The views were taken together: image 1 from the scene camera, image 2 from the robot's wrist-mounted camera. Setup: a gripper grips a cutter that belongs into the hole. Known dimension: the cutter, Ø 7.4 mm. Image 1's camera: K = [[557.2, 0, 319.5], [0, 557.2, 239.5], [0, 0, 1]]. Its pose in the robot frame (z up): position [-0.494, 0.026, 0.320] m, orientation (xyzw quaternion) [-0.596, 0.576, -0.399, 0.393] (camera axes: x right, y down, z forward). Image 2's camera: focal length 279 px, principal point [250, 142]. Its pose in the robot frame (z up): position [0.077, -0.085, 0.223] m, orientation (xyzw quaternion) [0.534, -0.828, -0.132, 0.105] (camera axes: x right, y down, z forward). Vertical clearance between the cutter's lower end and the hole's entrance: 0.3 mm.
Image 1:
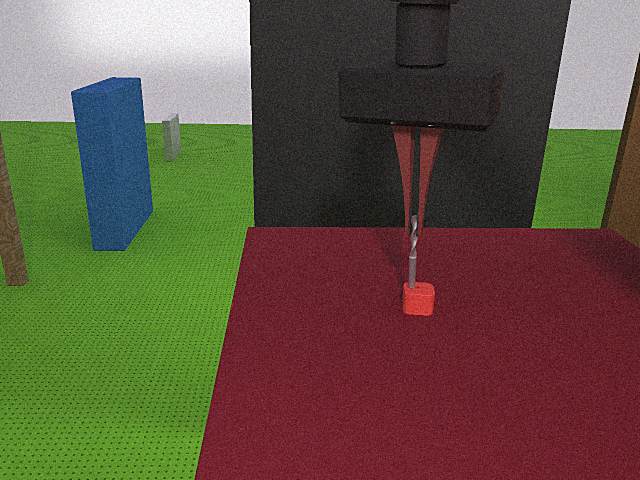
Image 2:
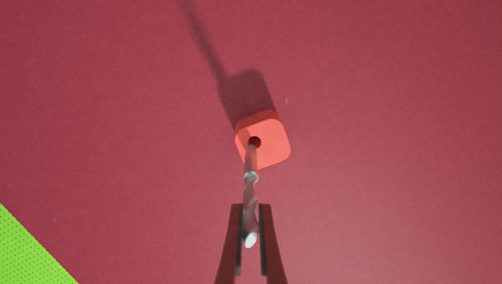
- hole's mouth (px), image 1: [414, 286]
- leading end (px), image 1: [411, 287]
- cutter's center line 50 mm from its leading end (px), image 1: [413, 243]
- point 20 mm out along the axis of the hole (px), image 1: [416, 268]
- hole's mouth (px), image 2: [254, 142]
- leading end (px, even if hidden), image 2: [251, 149]
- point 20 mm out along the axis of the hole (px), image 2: [256, 154]
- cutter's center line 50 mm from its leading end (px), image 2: [251, 195]
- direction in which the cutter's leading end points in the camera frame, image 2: [0.00, -0.38, 0.92]
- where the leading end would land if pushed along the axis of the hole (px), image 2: [250, 149]
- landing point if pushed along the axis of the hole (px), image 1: [411, 287]
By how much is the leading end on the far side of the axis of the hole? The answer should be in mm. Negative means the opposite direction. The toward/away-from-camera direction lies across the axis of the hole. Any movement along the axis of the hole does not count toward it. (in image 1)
-4.0
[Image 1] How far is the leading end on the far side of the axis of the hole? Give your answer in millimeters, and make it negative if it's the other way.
-4.0
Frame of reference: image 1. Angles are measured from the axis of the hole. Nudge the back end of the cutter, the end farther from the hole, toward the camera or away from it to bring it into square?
Away from it
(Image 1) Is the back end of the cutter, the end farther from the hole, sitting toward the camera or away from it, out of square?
Toward the camera
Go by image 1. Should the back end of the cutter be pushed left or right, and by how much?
Right, 3°
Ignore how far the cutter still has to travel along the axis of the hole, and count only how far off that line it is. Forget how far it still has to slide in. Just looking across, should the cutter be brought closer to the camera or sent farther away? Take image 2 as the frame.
closer
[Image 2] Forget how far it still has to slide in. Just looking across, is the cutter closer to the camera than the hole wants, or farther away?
farther away
